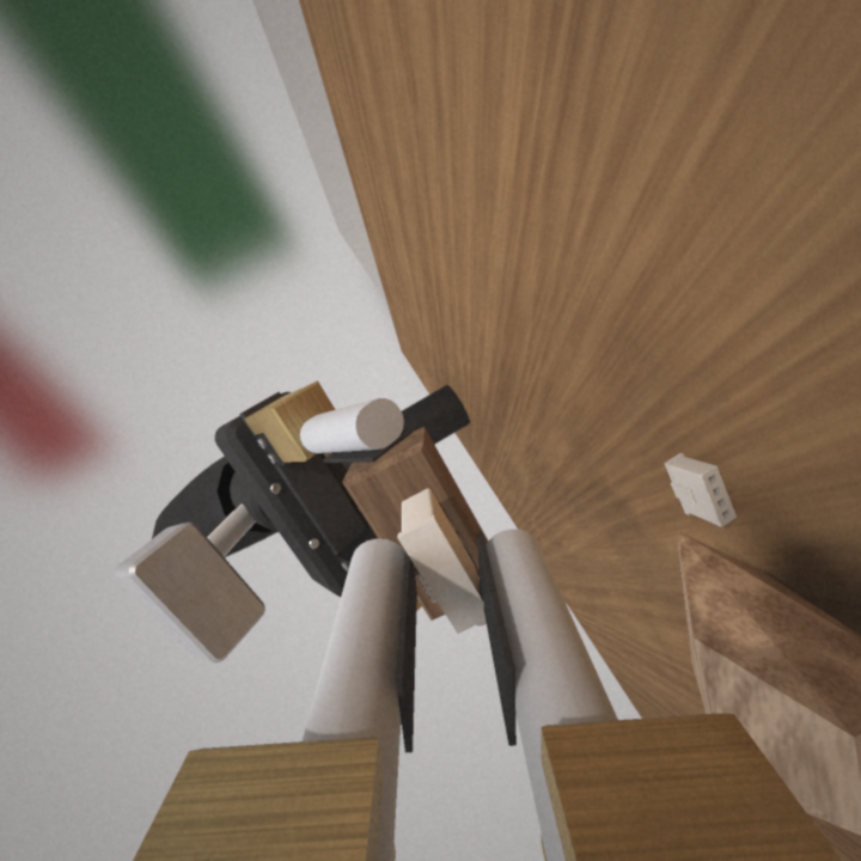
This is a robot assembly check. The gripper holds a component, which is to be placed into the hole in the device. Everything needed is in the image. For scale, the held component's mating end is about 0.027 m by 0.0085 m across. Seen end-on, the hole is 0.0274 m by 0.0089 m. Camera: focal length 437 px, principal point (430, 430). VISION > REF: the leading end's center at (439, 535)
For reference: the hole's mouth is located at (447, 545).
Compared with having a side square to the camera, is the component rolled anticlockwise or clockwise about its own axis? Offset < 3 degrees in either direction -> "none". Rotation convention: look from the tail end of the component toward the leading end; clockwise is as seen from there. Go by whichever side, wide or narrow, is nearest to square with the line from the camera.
Anticlockwise
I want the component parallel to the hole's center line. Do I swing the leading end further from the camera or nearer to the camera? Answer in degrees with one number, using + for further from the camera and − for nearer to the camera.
-2
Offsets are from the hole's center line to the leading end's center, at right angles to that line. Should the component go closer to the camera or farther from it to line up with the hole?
Farther
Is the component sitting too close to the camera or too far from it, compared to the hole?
Too close
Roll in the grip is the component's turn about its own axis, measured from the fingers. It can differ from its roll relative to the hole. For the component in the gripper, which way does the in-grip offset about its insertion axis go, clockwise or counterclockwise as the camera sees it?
counterclockwise
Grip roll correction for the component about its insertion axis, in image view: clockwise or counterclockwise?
clockwise
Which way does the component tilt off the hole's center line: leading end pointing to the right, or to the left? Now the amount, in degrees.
Left, 4 degrees
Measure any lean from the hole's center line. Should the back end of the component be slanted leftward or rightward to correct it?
It should be slanted leftward.
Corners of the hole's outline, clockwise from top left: (411, 514), (439, 501), (482, 575), (455, 587)
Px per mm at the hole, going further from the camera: 3.0
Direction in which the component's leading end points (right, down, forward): [-0.06, -0.25, 0.97]
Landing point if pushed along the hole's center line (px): (438, 520)
